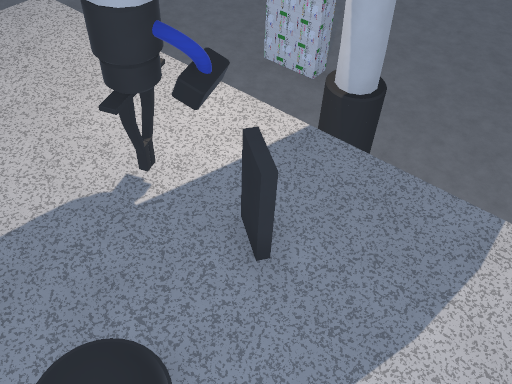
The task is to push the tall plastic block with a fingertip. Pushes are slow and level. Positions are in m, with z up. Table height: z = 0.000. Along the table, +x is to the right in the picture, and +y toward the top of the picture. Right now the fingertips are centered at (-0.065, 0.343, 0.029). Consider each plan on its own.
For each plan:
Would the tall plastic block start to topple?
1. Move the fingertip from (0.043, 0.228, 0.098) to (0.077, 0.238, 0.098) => Yes
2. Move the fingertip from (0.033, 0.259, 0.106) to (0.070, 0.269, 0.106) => Yes
